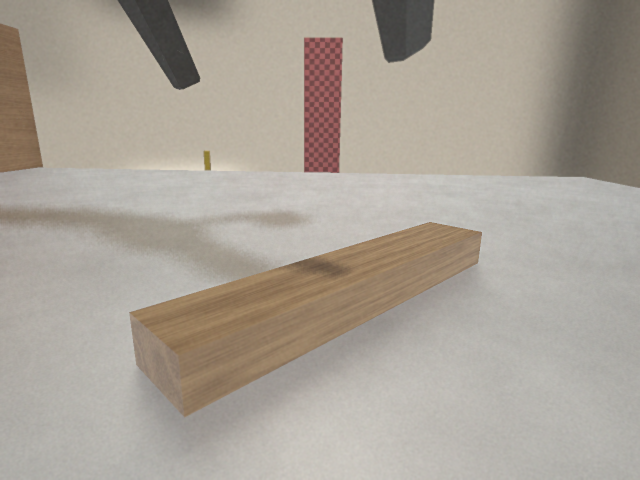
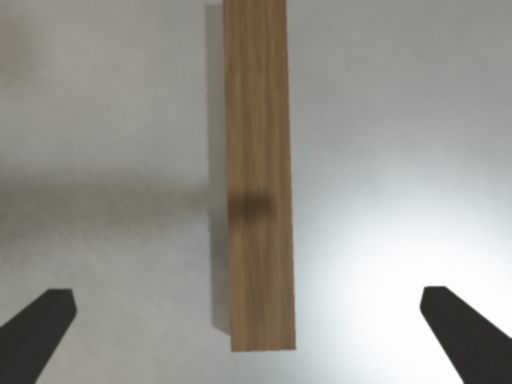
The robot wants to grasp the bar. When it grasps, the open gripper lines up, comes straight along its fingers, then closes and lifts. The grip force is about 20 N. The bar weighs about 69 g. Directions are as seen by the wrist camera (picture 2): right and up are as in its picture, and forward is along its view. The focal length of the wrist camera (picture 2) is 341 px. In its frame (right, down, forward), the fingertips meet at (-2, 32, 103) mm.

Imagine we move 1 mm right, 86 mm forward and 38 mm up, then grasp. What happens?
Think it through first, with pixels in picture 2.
Open fingertips: (159, 180) and (347, 180)
Their height above the table: 6 mm
Way in: clear.
The fingers overlap it by 16 mm from their tips.
Width at the pads: 32 mm
Once gripped, the pads press on it head-on.
Weight: about 69 g
Center of mass: (258, 174)
The pads can hold that.
Answer: It's held firmly, and lifts cleanly.
